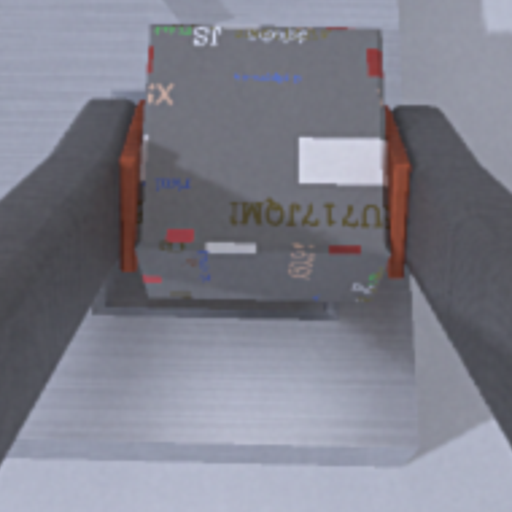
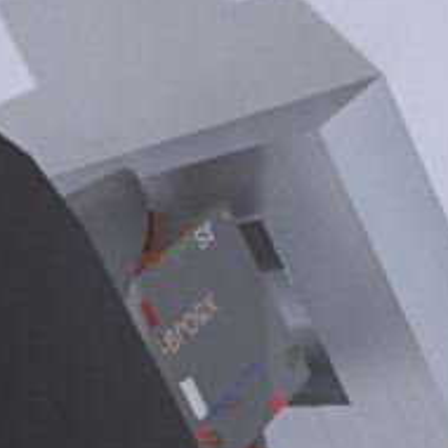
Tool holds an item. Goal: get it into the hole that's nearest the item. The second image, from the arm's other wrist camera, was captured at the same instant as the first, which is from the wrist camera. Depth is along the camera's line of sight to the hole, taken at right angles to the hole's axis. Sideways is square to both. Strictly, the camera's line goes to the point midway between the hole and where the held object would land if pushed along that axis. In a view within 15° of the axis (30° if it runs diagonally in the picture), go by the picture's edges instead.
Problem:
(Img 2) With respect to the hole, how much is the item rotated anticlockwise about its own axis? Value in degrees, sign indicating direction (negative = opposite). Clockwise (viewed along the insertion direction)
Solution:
0
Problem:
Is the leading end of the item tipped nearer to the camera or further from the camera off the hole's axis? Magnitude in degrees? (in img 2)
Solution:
0 deg
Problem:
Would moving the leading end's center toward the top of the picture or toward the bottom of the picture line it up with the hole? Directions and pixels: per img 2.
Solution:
down
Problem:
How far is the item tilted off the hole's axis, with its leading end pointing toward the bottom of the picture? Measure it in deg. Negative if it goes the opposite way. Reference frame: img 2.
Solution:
0
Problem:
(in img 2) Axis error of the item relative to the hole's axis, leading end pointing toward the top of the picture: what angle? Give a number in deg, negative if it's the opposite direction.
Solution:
0
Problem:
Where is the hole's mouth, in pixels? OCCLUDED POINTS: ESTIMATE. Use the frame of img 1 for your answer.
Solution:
[219, 199]
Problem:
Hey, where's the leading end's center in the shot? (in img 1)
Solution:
[261, 195]
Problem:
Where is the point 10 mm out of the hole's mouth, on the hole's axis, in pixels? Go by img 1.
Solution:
[218, 179]
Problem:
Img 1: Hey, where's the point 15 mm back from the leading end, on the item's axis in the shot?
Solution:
[263, 164]
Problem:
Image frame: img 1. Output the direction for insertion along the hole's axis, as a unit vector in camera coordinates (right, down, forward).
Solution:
[0.00, 0.47, 0.88]
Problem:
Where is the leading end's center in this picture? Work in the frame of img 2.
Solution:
[200, 296]
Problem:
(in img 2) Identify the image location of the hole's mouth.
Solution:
[224, 320]
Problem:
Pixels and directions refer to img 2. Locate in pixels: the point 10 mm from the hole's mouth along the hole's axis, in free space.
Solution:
[196, 348]
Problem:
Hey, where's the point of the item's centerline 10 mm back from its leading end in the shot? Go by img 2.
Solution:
[170, 324]
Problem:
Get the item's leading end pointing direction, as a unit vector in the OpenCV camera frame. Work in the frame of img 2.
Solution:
[0.60, -0.47, 0.64]
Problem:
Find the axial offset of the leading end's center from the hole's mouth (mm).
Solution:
3.1
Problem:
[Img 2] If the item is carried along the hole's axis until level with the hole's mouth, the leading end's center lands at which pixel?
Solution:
[209, 288]
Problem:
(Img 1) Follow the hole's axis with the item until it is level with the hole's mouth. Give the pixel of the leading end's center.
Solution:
[261, 201]
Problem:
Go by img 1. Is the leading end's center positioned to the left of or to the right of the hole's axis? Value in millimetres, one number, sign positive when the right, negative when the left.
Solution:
7.6
